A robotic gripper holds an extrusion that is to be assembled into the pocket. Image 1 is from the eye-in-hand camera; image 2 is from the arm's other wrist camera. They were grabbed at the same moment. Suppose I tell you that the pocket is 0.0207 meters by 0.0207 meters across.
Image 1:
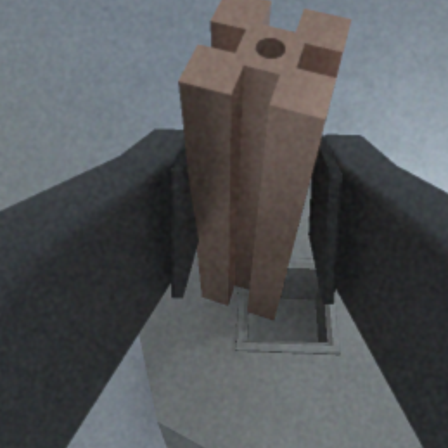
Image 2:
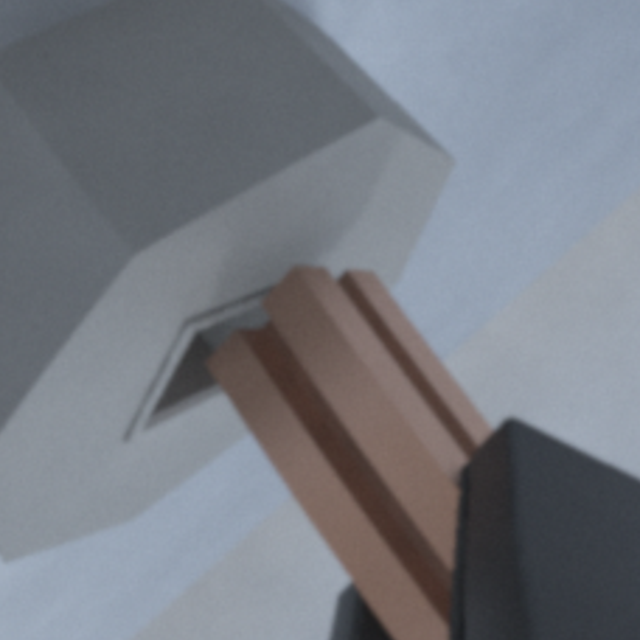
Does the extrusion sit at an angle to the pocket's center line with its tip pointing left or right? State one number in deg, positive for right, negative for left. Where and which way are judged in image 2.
7

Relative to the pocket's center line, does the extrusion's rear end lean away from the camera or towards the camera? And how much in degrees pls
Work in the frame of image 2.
towards, 5°

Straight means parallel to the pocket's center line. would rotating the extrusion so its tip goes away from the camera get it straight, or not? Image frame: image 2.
no

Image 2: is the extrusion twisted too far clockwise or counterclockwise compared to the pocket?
clockwise

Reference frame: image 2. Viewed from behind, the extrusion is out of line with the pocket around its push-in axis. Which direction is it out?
Clockwise

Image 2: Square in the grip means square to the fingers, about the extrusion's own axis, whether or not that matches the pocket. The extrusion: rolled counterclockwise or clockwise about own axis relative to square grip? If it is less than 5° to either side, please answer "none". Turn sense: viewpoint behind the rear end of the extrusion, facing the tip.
clockwise

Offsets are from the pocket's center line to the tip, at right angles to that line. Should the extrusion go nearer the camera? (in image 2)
No

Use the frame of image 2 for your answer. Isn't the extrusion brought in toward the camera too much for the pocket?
Yes
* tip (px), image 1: (248, 273)
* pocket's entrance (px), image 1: (286, 300)
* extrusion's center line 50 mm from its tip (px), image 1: (257, 180)
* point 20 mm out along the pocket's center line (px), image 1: (291, 261)
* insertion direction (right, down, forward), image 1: [-0.01, 0.74, 0.68]
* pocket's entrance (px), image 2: (221, 359)
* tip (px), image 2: (291, 315)
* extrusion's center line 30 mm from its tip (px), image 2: (413, 487)
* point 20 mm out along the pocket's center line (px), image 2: (312, 462)
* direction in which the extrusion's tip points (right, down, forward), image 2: [-0.61, -0.75, 0.25]
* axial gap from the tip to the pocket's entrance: 3.0 mm
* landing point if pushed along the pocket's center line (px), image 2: (278, 300)
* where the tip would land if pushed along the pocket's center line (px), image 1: (248, 278)

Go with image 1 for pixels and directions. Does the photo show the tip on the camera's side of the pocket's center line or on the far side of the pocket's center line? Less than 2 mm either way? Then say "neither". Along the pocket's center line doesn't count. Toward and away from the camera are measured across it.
far side
